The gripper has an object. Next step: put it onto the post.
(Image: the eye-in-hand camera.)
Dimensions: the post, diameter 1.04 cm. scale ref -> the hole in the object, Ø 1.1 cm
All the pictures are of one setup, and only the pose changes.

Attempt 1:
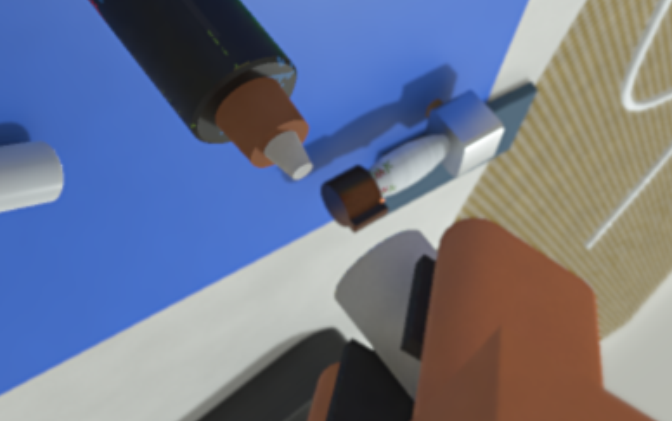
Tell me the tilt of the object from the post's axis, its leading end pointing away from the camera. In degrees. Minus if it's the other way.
0
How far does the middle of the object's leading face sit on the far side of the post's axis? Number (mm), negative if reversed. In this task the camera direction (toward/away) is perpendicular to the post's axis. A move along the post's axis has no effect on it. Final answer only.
0.0
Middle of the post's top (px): (302, 171)

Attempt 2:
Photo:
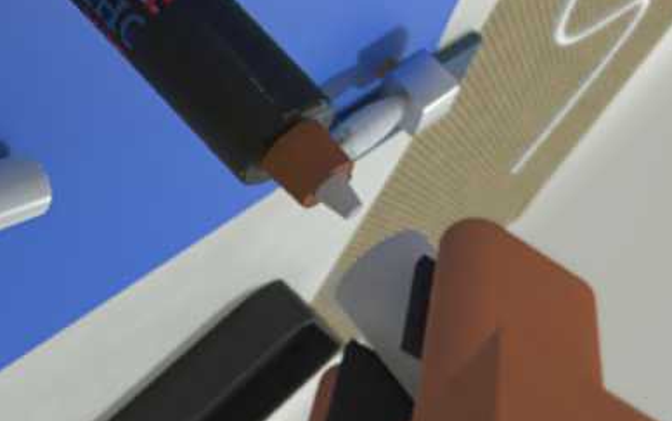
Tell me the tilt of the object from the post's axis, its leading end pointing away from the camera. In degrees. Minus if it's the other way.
8
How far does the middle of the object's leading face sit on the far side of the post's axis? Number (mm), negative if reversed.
-4.7
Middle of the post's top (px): (354, 212)

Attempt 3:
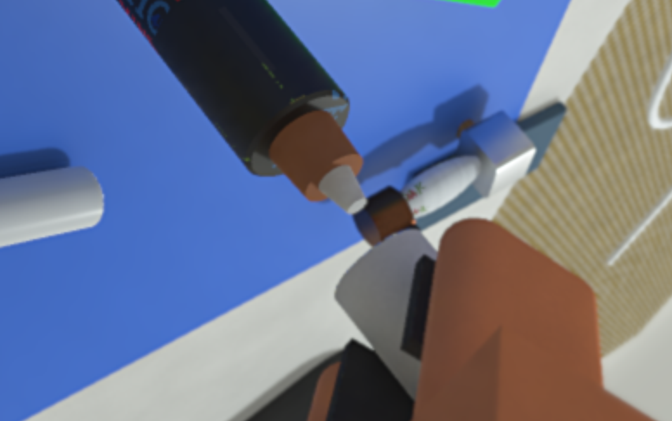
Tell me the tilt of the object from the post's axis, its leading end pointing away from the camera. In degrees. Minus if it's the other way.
-1
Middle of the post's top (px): (357, 206)

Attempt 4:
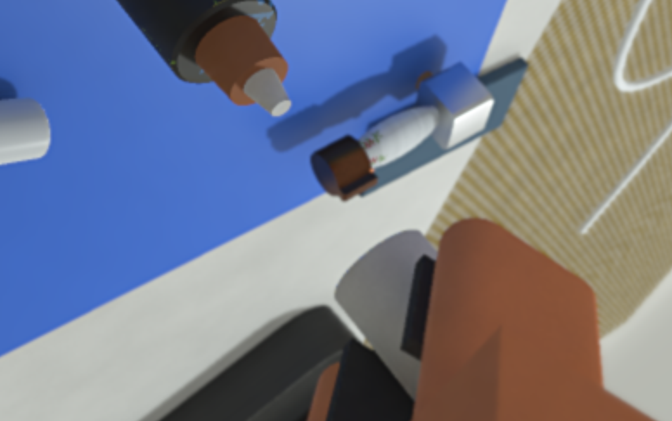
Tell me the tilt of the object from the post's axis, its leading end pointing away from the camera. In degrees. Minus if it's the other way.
0
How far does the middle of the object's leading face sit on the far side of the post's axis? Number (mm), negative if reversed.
1.4
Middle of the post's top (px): (281, 108)

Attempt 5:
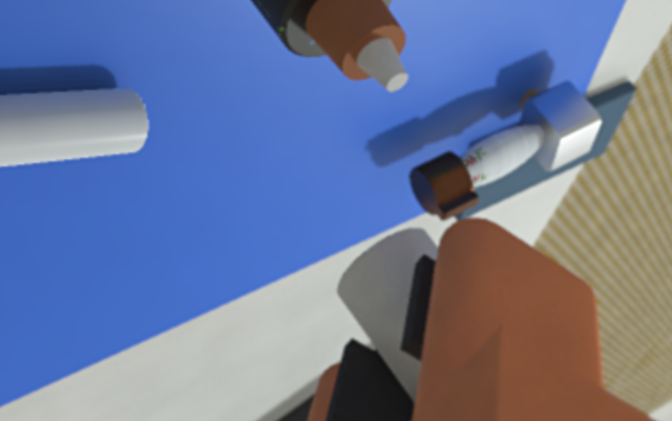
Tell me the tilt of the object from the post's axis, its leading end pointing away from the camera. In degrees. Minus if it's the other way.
-2
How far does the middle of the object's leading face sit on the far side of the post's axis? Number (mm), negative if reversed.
16.4
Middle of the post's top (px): (397, 82)

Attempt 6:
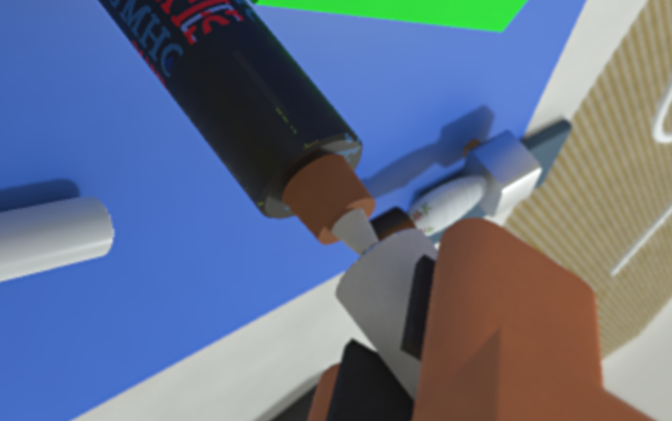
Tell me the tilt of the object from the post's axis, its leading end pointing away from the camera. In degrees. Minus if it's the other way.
0
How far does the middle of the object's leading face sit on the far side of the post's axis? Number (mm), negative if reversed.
-2.4
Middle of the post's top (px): (370, 250)

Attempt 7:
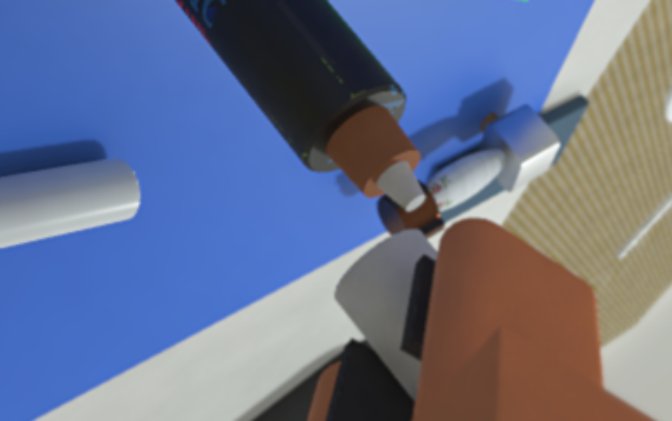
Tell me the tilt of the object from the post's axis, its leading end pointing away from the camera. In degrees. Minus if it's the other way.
0
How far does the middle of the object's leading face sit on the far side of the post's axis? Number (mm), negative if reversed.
0.9
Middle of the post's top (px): (415, 203)

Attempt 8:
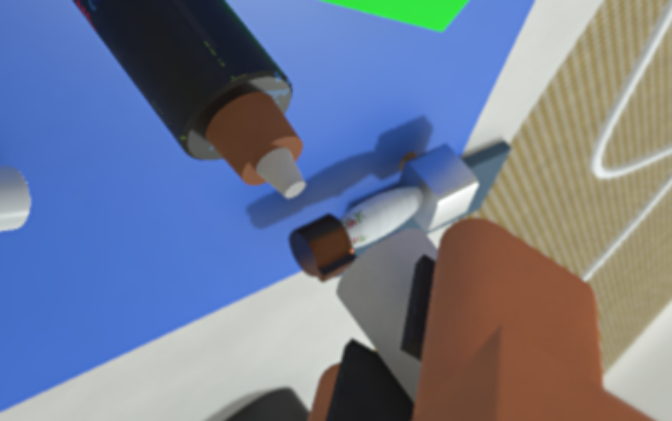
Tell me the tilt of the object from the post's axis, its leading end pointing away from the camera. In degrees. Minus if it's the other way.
2
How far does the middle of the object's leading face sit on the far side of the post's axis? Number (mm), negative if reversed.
5.0
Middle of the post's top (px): (295, 189)
